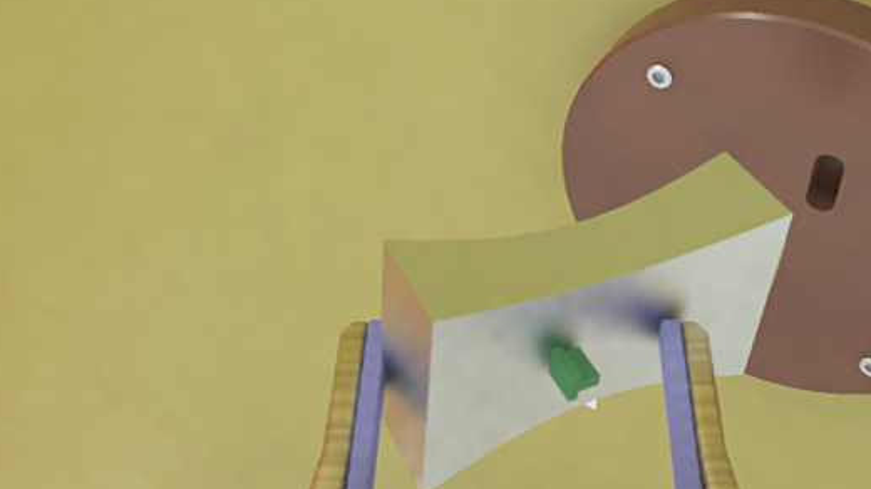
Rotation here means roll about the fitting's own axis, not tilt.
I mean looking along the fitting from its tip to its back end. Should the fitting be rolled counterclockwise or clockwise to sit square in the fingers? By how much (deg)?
clockwise, 11.7°
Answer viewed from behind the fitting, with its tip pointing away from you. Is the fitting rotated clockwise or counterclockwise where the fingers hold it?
clockwise
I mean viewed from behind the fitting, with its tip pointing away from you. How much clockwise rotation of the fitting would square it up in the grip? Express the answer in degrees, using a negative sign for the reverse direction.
-11.7
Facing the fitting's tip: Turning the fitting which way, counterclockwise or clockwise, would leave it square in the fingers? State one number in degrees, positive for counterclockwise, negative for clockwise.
-11.7
